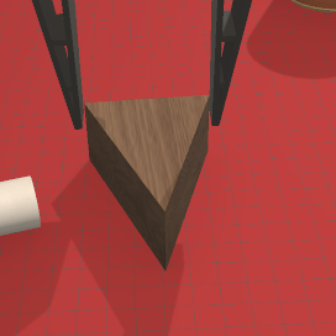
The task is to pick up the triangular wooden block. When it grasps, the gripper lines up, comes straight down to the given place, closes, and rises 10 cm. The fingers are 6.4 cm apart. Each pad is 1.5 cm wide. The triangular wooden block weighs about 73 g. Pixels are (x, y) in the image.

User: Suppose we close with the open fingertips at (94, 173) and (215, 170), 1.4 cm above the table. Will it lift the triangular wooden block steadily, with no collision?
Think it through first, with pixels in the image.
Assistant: Way in: clear.
The fingers overlap it by 2.5 cm from their tips.
Width at the pads: 5.0 cm
Once gripped, the pads press on it about 20° from head-on.
Weight: about 73 g
Center of mass: (153, 161), 0.2 cm horizontally from the middle of where it's gripped
The pads can hold that.
Answer: Yes
